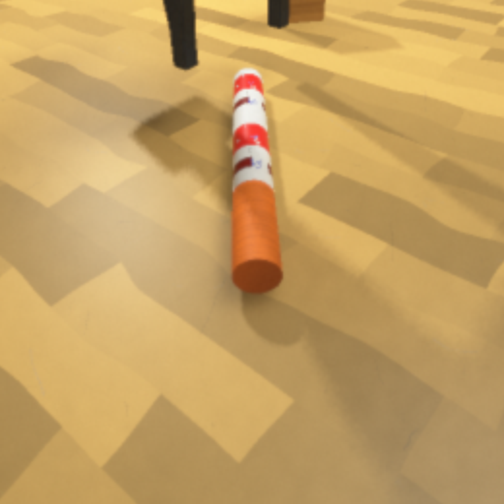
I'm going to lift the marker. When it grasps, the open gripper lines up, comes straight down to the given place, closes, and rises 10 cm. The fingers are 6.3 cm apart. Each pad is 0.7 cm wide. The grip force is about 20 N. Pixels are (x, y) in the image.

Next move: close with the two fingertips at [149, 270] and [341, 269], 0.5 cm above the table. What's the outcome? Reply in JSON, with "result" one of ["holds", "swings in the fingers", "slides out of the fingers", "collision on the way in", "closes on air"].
{"result": "holds"}
